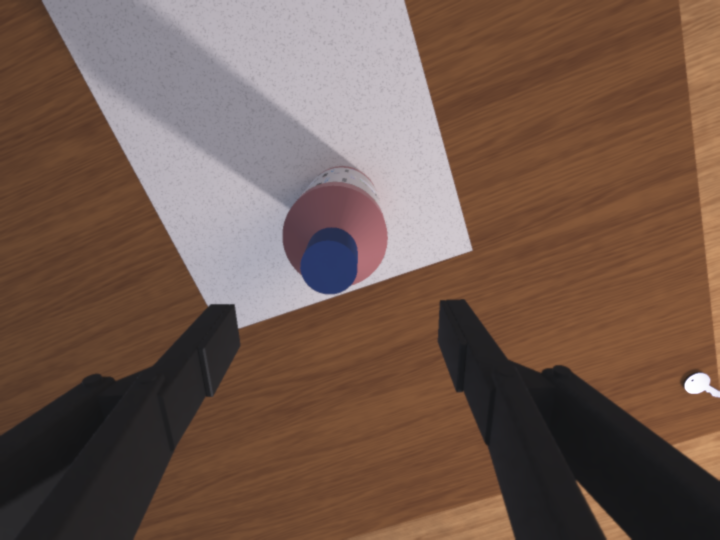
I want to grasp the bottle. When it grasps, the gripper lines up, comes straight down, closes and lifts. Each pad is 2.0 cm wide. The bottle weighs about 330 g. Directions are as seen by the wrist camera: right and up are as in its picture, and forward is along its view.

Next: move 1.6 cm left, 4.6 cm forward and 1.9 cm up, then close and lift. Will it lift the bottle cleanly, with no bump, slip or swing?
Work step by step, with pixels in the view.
Open fingertips: (235, 277) and (391, 274)
Their height above the table: 16.1 cm
Way in: clear.
The fingers overlap it by 1.6 cm from their tips.
Width at the pads: 2.8 cm
Once gripped, the pads press on it about 5° from head-on.
Weight: about 330 g
Center of mass: (338, 220), 0.8 cm horizontally from the middle of where it's gripped
The pads can hold that.
Answer: Yes

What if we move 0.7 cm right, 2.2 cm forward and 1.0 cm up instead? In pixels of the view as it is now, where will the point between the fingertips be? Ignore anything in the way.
(356, 294)

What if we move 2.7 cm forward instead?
(341, 315)

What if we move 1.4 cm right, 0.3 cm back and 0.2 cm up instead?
(372, 318)

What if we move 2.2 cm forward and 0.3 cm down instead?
(340, 324)
